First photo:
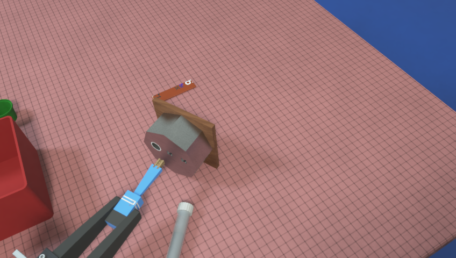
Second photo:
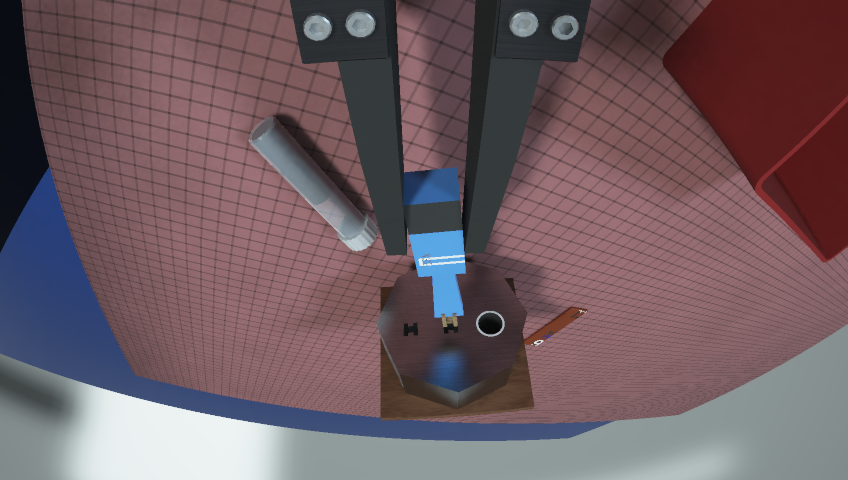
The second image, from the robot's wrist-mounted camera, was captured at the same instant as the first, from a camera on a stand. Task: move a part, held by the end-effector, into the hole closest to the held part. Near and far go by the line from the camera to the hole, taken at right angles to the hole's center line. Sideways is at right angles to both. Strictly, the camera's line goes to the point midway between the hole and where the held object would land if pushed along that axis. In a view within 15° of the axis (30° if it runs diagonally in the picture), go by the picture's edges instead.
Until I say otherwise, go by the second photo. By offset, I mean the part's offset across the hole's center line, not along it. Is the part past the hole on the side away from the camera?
No
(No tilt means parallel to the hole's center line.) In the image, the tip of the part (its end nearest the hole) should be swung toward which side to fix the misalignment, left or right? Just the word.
left
